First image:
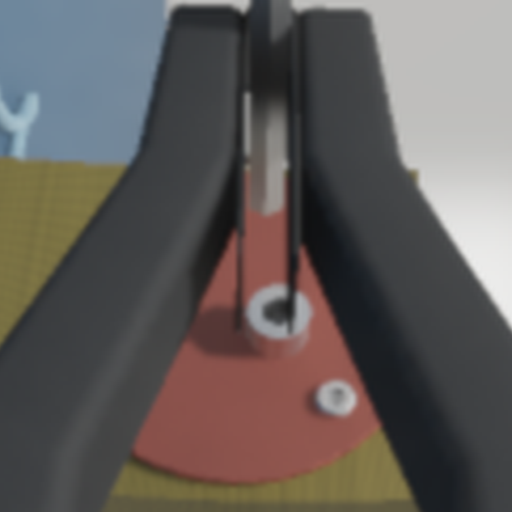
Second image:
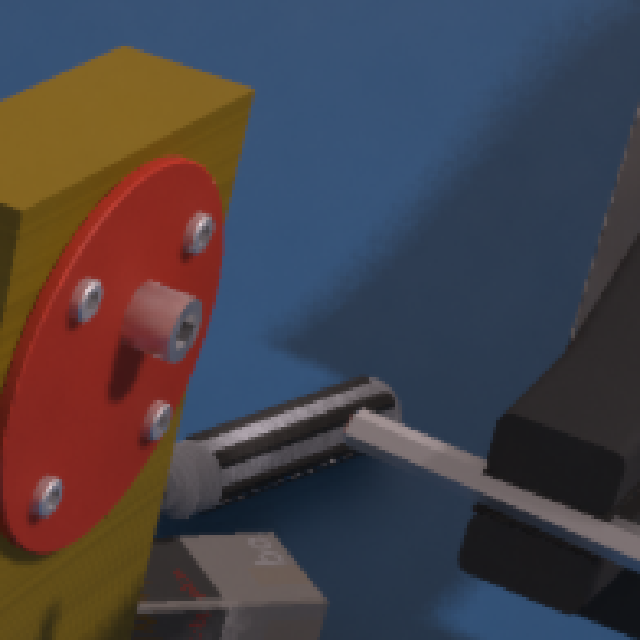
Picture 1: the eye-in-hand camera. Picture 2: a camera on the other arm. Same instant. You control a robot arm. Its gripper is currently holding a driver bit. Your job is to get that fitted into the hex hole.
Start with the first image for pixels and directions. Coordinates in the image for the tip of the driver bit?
[265, 202]
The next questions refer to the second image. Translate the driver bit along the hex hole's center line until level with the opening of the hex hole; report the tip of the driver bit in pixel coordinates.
[173, 353]
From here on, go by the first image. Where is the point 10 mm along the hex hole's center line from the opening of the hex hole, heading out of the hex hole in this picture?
[280, 280]
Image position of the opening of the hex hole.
[279, 311]
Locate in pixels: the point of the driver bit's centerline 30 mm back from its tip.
[269, 52]
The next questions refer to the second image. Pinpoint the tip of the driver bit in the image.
[352, 425]
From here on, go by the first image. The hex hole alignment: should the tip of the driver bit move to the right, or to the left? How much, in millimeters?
right, 2.6 mm
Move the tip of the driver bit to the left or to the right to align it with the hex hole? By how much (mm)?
right, 2.6 mm
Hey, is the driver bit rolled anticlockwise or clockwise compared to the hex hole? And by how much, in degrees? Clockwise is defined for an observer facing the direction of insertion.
Hard to tell from this view: somewhere between 20° clockwise and 14° anticlockwise. A closer look or another angle would help.
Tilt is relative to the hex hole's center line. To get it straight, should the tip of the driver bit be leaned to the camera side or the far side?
Lean it 3° to the far side.
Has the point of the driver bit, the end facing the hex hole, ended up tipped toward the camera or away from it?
Toward the camera
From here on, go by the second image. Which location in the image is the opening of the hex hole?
[185, 331]
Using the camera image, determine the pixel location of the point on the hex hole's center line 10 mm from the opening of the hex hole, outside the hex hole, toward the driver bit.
[248, 356]
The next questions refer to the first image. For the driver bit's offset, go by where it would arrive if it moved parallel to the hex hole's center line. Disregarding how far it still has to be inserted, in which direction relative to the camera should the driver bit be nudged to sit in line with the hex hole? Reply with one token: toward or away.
toward
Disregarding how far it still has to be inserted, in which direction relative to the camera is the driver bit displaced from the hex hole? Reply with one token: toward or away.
away
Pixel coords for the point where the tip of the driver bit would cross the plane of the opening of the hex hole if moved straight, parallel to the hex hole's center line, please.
[263, 297]
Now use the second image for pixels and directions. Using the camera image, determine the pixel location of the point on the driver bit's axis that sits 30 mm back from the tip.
[562, 516]
